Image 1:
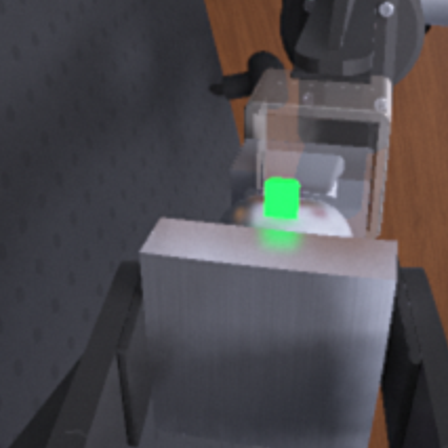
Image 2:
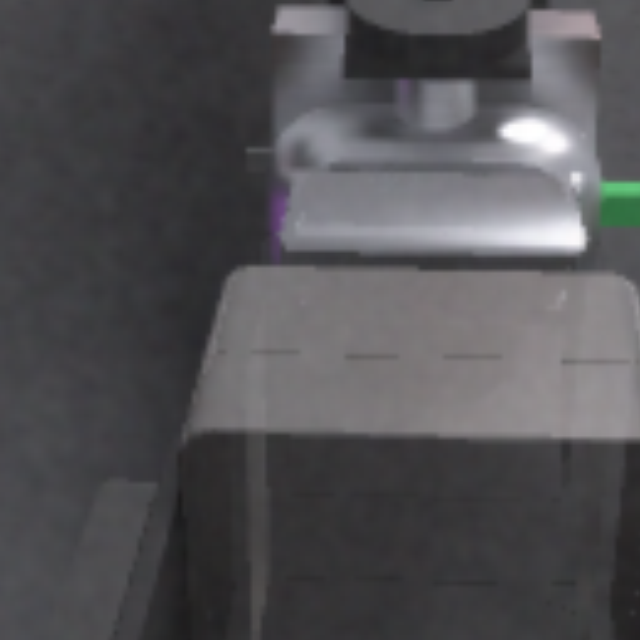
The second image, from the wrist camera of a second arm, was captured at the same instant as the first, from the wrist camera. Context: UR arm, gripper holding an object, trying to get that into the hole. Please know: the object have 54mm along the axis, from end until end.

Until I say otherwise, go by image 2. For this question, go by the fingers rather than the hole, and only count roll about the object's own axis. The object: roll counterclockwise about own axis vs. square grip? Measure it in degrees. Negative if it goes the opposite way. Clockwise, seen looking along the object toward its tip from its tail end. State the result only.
0.0
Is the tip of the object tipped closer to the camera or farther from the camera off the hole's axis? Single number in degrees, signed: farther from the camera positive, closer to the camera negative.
0.0
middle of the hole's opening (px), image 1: (313, 174)
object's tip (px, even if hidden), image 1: (307, 197)
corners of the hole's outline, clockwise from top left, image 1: (256, 115), (376, 124), (367, 230), (255, 219)
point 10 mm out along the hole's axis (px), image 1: (308, 195)
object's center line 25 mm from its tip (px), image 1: (290, 261)
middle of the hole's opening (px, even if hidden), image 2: (427, 446)
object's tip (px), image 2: (429, 381)
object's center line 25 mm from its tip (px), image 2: (432, 257)
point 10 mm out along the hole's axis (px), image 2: (429, 384)
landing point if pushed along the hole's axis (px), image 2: (427, 447)
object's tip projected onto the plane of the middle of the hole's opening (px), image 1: (313, 174)
